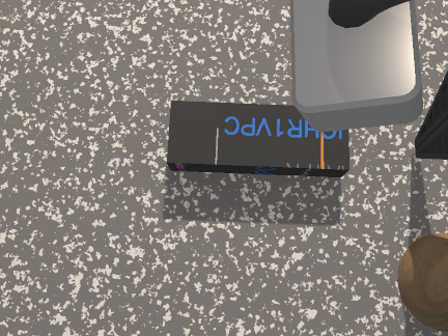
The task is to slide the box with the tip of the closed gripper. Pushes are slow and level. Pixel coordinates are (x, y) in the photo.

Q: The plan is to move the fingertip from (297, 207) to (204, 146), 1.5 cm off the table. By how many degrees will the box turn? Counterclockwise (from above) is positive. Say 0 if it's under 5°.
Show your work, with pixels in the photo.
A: In the photo, it goes mostly left.
The center of mass is at (257, 139).
The push's line passes below the center of mass.
Pushing left, below the center of mass, turns it clockwise.
Answer: -17
